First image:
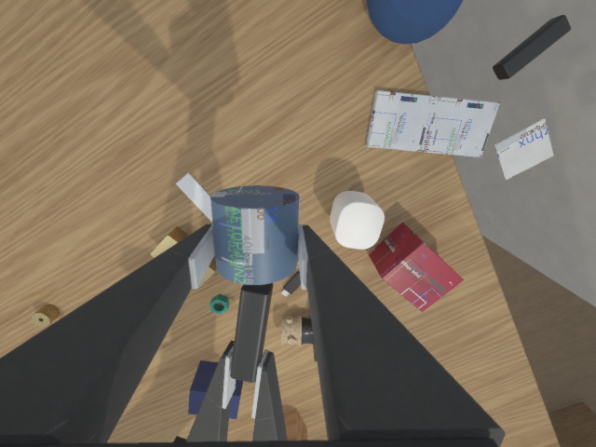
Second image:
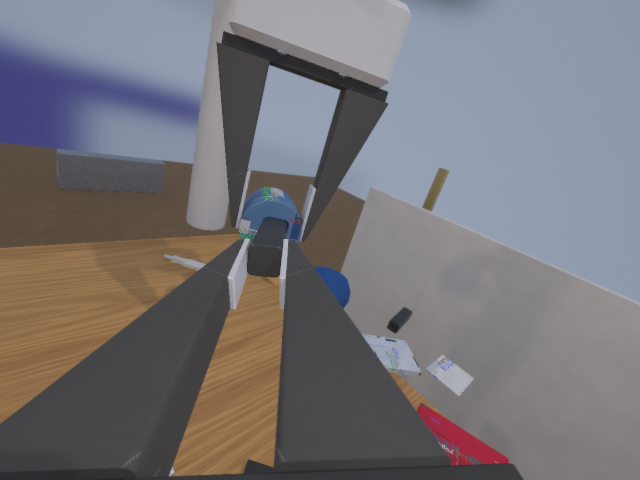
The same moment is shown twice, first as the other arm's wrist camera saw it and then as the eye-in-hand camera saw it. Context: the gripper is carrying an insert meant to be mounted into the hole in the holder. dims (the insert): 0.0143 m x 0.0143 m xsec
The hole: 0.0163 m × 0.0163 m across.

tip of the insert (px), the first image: (257, 285)
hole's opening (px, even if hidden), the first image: (261, 263)
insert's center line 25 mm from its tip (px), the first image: (251, 328)
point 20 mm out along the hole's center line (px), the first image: (261, 297)
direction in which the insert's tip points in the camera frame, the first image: [0.16, -0.96, -0.24]
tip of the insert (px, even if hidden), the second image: (273, 231)
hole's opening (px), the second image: (274, 230)
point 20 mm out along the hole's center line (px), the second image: (275, 243)
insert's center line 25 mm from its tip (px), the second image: (269, 243)
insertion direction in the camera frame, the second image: [-0.16, -0.39, 0.91]
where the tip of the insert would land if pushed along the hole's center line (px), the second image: (272, 225)
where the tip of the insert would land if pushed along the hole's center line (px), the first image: (257, 266)
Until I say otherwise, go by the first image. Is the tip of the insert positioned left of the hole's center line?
yes
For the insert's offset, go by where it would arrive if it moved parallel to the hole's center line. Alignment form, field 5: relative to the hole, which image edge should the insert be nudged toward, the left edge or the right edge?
Right edge
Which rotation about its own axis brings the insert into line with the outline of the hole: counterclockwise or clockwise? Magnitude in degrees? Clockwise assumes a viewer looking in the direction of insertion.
8 degrees clockwise
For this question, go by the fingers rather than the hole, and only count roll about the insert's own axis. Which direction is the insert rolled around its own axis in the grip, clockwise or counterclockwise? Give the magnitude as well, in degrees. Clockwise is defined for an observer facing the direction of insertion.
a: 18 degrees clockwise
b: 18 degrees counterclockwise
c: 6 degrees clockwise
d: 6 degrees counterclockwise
c
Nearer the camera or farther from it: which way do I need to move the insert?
Farther from it.
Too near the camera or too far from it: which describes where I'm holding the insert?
Too near the camera.
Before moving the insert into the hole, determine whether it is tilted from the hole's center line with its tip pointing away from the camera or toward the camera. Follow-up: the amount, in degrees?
5 degrees away
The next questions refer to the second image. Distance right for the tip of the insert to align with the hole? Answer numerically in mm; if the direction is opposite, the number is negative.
0
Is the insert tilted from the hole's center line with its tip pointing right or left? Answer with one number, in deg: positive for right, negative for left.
6
